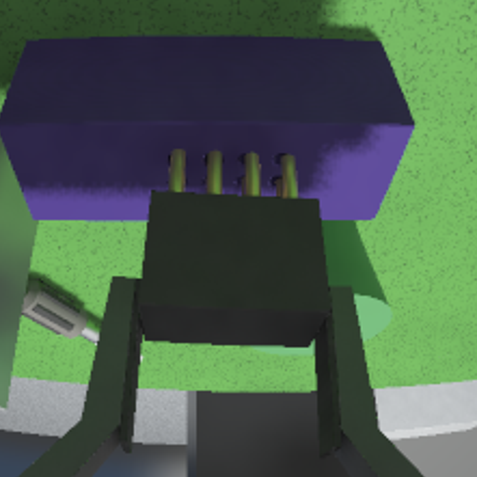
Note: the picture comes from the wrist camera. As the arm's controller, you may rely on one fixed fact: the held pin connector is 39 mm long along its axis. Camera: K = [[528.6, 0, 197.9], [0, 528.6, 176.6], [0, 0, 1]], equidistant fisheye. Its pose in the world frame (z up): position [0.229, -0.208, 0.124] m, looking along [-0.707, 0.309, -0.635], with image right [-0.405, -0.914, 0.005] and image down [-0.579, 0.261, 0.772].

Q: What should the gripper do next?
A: Tilt the held pin connector's back end 3° right, pivoting on its leading end. Move the held pin connector 0.7 mm left and 4.3 mm away from the camera. Then slide it straight in.

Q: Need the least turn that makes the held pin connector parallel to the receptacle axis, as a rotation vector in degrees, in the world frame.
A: [2, -1, 0]

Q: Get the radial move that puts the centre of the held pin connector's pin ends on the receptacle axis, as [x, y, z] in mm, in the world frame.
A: [-3.8, 2.0, 0.0]

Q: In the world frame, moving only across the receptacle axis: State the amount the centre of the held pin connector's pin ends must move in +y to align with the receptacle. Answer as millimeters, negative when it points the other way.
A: 2.0

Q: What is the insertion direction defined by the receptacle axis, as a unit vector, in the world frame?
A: [0.00, 0.00, -1.00]
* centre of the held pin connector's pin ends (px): (232, 168)
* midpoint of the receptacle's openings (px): (229, 171)
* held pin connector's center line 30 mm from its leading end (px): (231, 287)
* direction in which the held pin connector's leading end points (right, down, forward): [0.04, -0.77, 0.64]
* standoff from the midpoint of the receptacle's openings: 2.6 mm
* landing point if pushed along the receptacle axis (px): (231, 159)
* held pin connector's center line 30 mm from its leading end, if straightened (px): (238, 288)
